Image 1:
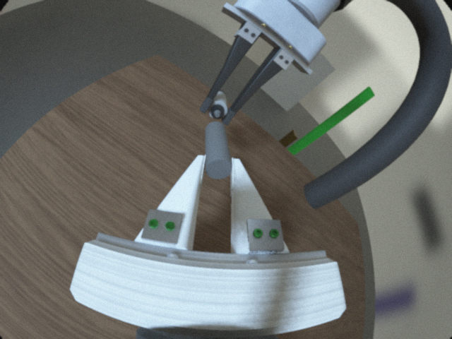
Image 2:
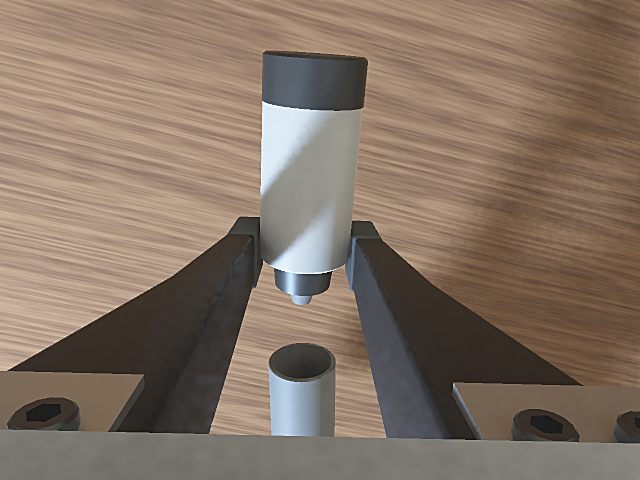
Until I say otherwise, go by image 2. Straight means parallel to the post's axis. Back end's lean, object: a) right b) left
a
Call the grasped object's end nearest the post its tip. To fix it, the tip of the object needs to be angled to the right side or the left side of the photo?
It needs to be angled to the right side.
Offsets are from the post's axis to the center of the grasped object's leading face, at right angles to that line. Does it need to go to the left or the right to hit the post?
left
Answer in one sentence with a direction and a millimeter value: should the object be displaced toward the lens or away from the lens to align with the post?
It should be displaced 5 mm toward the lens.
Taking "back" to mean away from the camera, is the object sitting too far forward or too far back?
too far back
